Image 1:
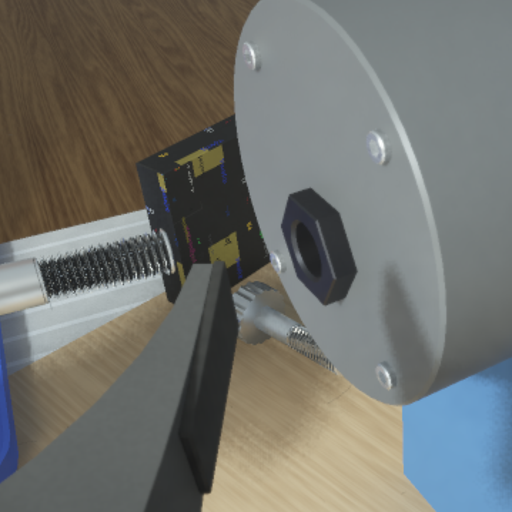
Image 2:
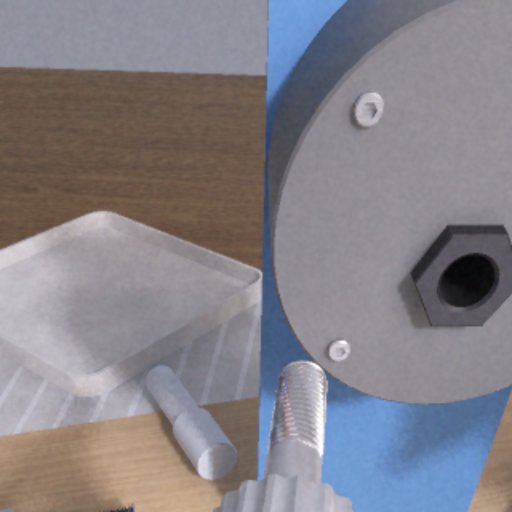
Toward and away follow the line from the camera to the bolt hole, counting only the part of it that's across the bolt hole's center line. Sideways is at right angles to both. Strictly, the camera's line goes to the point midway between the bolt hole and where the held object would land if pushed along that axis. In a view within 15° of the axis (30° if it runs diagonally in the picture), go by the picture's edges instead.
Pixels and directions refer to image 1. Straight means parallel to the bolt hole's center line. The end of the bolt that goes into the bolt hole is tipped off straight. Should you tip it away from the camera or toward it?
away
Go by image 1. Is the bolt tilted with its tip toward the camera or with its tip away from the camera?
It's tilted 4° with its tip toward the camera.
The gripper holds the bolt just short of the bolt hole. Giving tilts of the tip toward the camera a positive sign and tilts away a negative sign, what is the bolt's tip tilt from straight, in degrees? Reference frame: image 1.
+4°
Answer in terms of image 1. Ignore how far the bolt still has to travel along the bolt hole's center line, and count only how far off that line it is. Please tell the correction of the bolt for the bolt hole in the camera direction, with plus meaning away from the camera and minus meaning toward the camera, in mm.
-41.0 mm
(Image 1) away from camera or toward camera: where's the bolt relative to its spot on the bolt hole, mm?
away from camera, 41.0 mm
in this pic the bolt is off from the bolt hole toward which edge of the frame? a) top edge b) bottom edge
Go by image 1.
a
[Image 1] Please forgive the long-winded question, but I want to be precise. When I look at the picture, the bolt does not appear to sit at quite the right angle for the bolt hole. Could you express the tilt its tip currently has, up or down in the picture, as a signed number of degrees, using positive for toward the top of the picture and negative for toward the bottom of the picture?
-5°
